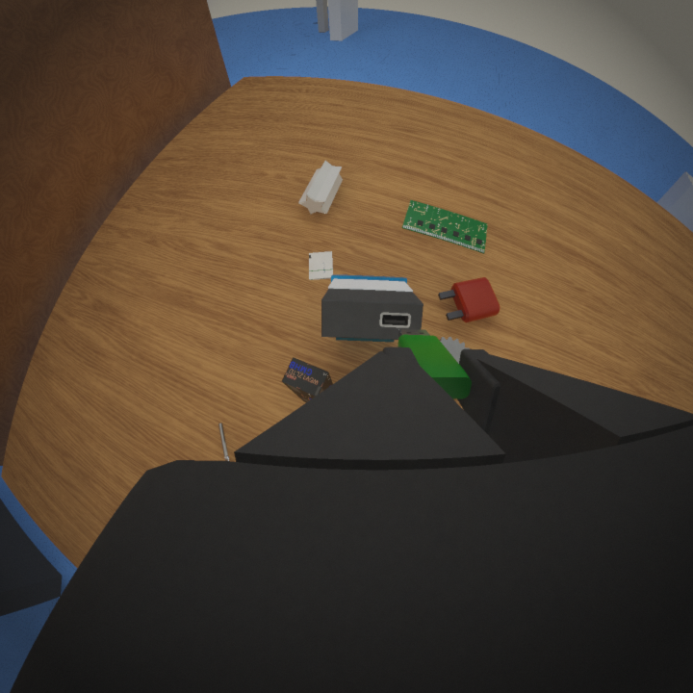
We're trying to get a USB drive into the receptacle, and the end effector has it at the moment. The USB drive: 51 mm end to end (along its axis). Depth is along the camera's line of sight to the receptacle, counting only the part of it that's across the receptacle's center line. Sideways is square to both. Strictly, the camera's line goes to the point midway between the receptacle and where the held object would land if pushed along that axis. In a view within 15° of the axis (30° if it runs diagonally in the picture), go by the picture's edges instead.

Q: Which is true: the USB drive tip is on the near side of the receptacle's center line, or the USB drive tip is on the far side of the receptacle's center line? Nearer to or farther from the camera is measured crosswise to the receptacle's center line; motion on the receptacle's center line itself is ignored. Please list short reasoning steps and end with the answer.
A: Leading end at [412, 334], receptacle at [395, 320]
Gap along the axis ≈ 16.1 mm
Pushed straight in, it lands at [407, 324]
Its miss has a component of 8.4 px to the far side
Scale that way ≈ 2.02 px/mm
Offset = 8.4 / 2.02 = 4.2 mm
Final answer: far side
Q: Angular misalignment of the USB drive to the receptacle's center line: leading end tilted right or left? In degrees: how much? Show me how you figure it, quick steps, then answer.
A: Leading end at [412, 334]
50 mm back along its center line: [444, 386]
If it were straight, that would be at [437, 387]
The difference has a component of 6.4 px right
At about 3.53 px/mm, that's 6.4 / 3.53 = 1.8 mm
Its rear end leans asin(1.8 / 50) = 2° that way, so its leading end points left
Final answer: left, 2°
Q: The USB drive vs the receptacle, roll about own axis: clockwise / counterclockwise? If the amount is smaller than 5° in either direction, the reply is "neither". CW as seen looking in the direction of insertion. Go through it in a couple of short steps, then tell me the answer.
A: Across its leading end, its midline runs from [398, 333] to [425, 334]
Matched to the receptacle, that would run from [398, 333] to [425, 334]
So it's rolled about 0°
Final answer: neither
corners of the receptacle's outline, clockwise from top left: [382, 314], [408, 315], [407, 325], [381, 324]
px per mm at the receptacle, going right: 2.1
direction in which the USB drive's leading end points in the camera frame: [0.01, -0.33, 0.94]
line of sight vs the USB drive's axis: 20°
